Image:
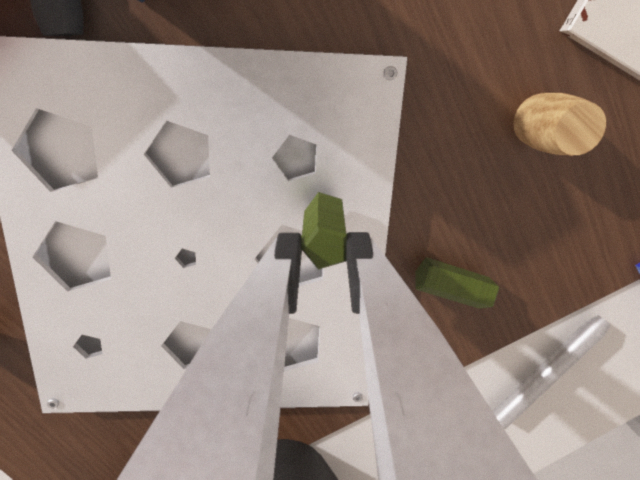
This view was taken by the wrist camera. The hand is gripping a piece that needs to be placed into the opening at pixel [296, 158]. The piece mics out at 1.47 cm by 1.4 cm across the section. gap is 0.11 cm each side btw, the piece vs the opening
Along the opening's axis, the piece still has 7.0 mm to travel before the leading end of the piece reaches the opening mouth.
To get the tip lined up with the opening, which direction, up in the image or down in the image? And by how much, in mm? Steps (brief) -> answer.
Tip at (325,209), opening at (296,158)
Gap along the axis ≈ 7.0 mm
Pushed straight in, it lands at (323,204)
Its miss has a component of 46.2 px down in the image
Scale that way ≈ 2.6 px/mm
Offset = 46.2 / 2.6 = 17.8 mm
=> up, 17.8 mm

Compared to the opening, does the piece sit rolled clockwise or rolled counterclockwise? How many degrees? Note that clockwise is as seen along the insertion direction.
counterclockwise, 4°

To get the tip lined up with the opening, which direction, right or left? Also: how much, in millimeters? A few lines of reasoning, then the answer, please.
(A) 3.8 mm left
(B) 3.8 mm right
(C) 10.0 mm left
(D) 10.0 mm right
Tip at (325,209), opening at (296,158)
Gap along the axis ≈ 7.0 mm
Pushed straight in, it lands at (323,204)
Its miss has a component of 26.6 px right
Scale that way ≈ 2.66 px/mm
Offset = 26.6 / 2.66 = 10.0 mm
=> C

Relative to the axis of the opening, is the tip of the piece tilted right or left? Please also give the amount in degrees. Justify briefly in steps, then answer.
Tip at (325,209)
30 mm back along its center line: (325,244)
If it were straight, that would be at (335,239)
The difference has a component of 9.8 px left
At about 3.22 px/mm, that's 9.8 / 3.22 = 3.0 mm
Its tail end leans asin(3.0 / 30) = 6° that way, so its tip points right
=> right, 6°

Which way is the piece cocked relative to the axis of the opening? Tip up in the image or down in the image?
up

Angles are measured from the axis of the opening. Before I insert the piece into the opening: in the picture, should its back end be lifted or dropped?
Lifted

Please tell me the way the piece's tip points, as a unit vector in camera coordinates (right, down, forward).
[0.02, -0.42, 0.91]

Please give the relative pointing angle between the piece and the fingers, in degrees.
0°

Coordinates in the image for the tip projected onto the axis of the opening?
(297,162)
